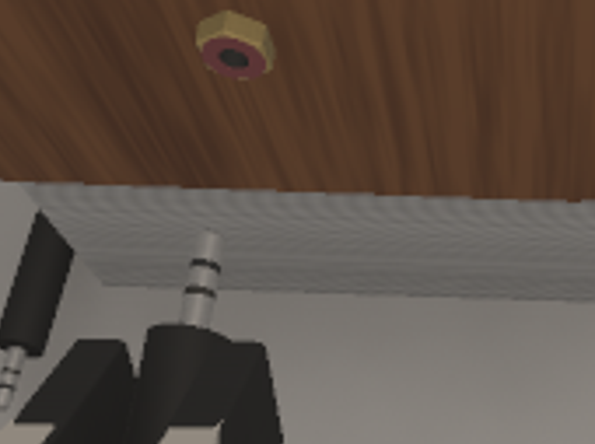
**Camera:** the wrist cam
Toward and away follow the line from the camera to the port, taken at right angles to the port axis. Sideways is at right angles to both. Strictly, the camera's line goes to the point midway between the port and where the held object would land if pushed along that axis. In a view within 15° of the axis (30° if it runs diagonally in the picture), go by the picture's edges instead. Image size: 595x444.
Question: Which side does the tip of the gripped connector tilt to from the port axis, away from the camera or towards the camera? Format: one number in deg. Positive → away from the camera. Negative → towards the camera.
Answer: -2
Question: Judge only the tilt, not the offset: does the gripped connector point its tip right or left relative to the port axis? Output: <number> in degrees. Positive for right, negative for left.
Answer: 1
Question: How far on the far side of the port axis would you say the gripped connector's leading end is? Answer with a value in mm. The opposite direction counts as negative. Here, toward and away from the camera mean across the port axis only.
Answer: 4
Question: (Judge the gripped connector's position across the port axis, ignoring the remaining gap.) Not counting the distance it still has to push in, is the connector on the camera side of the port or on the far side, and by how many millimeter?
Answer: On the far side, 4 mm.
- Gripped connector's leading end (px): [211, 234]
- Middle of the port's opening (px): [233, 58]
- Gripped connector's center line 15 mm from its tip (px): [189, 348]
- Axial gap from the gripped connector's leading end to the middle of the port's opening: 23 mm
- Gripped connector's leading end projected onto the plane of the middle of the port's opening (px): [238, 77]
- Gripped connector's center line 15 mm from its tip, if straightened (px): [192, 346]
